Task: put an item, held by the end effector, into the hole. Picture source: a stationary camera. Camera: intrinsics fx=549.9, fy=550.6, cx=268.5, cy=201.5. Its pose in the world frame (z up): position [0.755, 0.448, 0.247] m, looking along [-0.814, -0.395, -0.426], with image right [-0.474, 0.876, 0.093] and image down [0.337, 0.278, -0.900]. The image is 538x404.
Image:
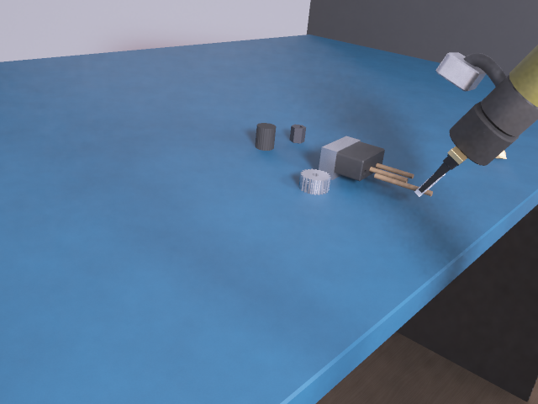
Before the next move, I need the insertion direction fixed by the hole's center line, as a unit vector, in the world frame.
[-0.12, -0.99, 0.00]
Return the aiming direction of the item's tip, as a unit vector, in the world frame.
[-0.12, -0.99, 0.00]
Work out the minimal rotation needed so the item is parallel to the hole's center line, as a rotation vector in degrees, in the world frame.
[0, 0, 0]
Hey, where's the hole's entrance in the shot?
(364, 173)
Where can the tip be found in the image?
(375, 175)
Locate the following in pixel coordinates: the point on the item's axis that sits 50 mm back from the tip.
(414, 188)
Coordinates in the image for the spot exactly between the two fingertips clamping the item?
(420, 191)
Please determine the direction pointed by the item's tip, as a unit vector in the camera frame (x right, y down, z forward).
[-0.81, -0.32, 0.49]
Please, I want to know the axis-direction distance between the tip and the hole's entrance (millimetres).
12.5 mm
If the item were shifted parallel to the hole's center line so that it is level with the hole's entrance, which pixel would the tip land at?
(366, 172)
